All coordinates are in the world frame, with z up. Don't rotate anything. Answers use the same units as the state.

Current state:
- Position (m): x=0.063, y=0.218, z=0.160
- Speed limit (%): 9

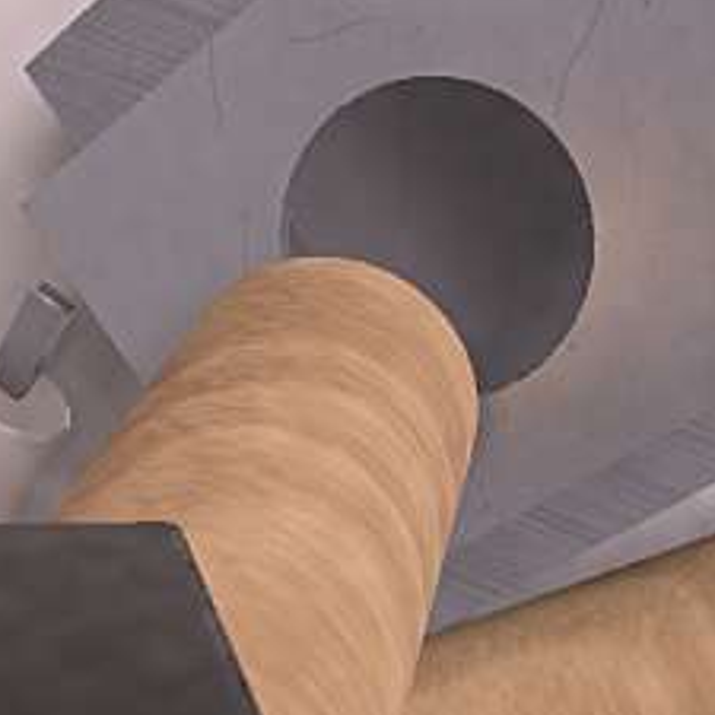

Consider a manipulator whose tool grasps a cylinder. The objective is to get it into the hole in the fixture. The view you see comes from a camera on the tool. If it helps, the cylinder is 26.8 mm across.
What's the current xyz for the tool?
x=0.063, y=0.218, z=0.160
